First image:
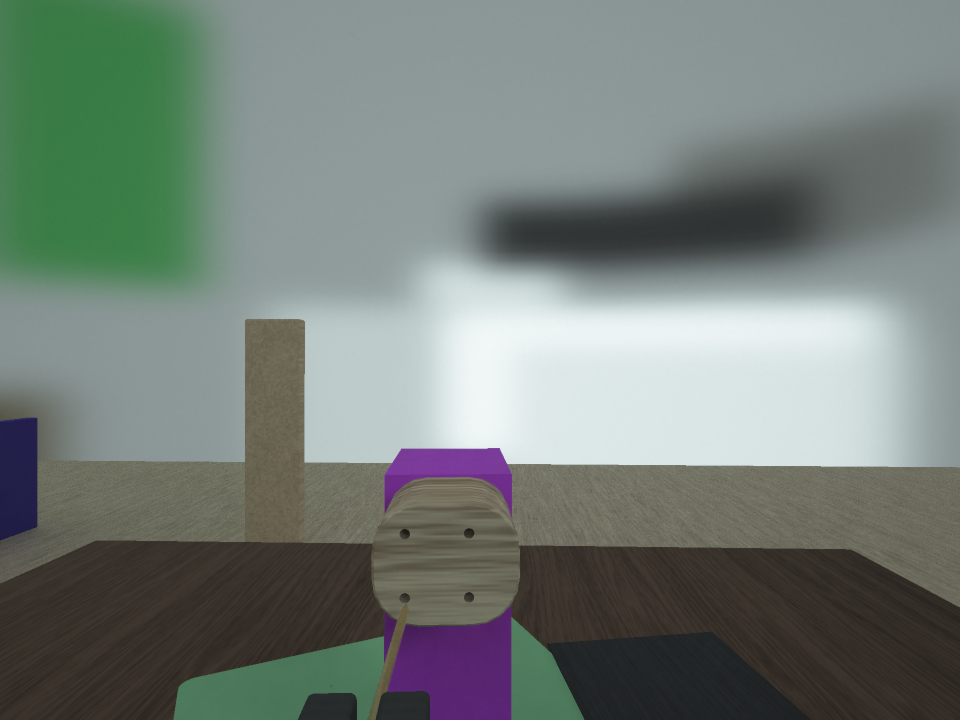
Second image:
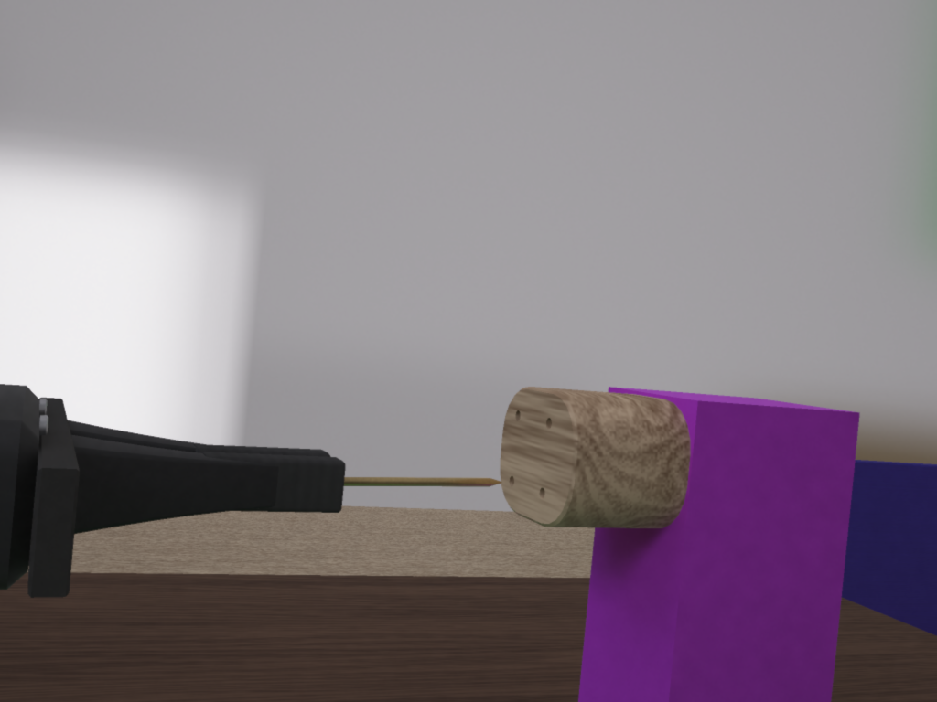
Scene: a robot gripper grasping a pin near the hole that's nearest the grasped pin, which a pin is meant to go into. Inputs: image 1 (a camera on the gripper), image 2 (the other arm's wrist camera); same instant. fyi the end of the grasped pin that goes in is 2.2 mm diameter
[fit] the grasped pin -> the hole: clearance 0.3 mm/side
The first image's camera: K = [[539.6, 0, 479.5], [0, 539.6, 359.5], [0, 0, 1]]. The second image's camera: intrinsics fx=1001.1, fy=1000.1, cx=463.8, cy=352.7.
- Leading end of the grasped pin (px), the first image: (406, 604)
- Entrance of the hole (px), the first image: (404, 598)
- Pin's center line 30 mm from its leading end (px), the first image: (385, 679)
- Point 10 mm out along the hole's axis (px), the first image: (400, 616)
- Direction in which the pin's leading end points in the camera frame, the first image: [0.00, -0.03, 1.00]
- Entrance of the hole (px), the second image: (511, 481)
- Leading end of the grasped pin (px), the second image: (501, 482)
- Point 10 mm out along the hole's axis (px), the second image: (475, 480)
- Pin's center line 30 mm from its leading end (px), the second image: (385, 481)
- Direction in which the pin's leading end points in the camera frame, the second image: [0.93, 0.05, 0.35]
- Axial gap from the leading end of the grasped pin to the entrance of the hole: 3.2 mm
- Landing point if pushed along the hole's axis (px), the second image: (513, 482)
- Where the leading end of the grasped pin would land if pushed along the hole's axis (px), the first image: (407, 599)
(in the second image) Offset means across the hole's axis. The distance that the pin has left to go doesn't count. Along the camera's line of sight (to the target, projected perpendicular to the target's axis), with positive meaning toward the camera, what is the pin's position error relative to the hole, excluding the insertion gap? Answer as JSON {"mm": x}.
{"mm": 0.7}
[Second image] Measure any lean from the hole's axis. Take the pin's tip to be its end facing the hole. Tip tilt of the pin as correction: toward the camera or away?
As correction, the tip should be tilted 3° away from the camera.
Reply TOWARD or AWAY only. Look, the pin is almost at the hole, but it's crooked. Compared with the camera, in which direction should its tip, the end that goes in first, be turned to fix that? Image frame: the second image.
AWAY
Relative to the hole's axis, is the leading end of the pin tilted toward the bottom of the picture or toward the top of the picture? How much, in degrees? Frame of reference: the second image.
Up, 1°
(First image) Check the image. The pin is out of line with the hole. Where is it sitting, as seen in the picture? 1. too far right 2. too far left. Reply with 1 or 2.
1
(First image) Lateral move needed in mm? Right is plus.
-0.8 mm
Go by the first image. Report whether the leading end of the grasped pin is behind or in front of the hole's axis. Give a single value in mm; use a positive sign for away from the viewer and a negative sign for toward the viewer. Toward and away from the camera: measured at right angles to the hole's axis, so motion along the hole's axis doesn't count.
0.0
